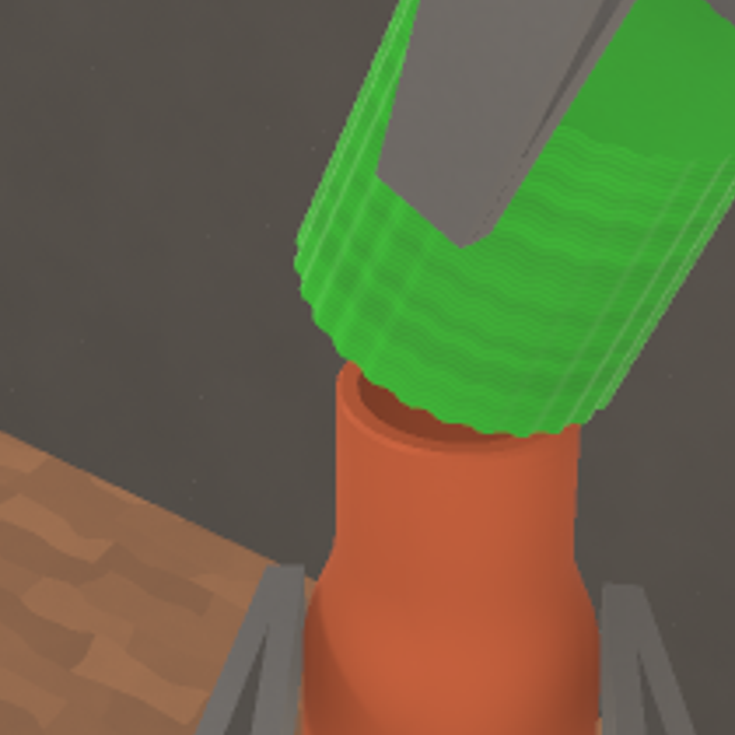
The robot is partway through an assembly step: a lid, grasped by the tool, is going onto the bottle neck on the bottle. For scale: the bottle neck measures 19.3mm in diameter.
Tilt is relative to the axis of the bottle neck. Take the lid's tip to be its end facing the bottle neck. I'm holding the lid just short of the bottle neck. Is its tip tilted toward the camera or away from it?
Away from the camera.
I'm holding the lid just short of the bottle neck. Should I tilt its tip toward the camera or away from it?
Toward the camera.
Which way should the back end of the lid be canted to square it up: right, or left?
It should be canted left.
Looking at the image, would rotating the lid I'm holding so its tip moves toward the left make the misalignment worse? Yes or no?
Yes
